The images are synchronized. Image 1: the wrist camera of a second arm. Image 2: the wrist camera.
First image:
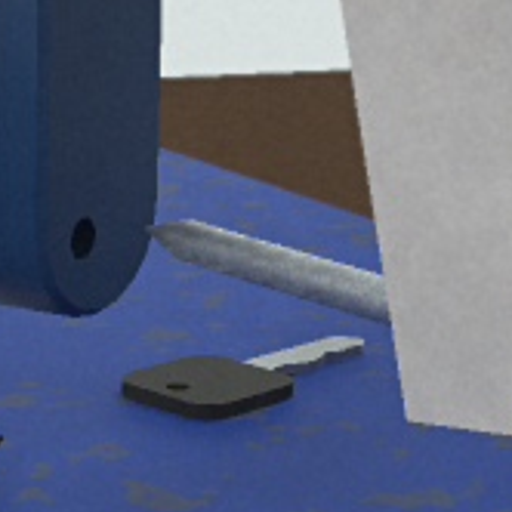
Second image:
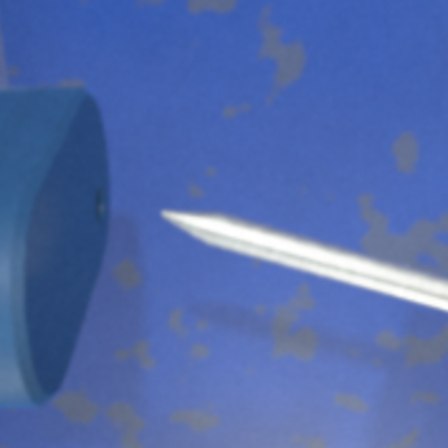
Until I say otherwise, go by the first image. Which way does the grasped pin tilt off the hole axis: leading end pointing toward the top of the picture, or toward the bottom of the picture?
up
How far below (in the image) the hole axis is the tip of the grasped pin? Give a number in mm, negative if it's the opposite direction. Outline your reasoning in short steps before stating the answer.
Leading end at (147, 228), hole at (83, 238)
Gap along the axis ≈ 8.0 mm
Pushed straight in, it lands at (83, 219)
Its miss has a component of 19.2 px toward the top of the picture
Scale that way ≈ 9.34 px/mm
Offset = 19.2 / 9.34 = 2.1 mm
So: -2.1
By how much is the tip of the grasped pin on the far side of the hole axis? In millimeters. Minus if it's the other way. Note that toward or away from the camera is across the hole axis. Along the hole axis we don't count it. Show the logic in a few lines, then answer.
The first image: leading end at (147, 228), hole at (83, 238)
The second image: leading end at (162, 213), hole at (99, 205)
Let g be the gap along the axis, d the offset away from the first image's camera, and s the offset downward in the first image
s ≈ -2.1 mm
In the first image it looks 6.4 mm out along the axis: 0.85 g + 0.53 d = 6.4
In the second image it looks 1.1 mm across the axis (down is positive): -0.98 d - 0.22 s = 1.1
Solving: g = 7.9 mm, d = -0.7 mm
So: -0.7
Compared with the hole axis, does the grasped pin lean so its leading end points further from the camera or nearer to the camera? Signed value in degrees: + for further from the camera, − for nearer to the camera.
19
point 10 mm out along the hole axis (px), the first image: (163, 250)
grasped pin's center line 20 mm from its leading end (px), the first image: (274, 267)
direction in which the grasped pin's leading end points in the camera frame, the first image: [-0.72, -0.16, 0.68]
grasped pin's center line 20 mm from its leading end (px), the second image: (314, 256)
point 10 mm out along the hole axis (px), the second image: (179, 204)
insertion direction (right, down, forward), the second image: [-1.00, 0.02, -0.04]
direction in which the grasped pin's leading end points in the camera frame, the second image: [-0.94, -0.28, -0.21]
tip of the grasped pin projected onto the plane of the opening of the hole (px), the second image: (97, 214)
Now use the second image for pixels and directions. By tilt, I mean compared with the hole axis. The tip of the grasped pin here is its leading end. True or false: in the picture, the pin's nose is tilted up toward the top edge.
True
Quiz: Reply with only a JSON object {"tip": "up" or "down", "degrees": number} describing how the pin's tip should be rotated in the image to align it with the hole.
{"tip": "down", "degrees": 17}
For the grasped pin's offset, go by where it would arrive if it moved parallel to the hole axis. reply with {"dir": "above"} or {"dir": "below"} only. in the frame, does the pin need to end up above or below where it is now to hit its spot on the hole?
{"dir": "above"}
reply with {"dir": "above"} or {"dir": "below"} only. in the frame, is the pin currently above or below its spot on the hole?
{"dir": "below"}
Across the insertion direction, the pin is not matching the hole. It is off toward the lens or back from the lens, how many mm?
Toward the lens, 1.9 mm.
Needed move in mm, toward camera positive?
-1.9 mm
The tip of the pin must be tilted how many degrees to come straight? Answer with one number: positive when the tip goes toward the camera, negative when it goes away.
-10°
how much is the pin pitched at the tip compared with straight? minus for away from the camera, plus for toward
+10°
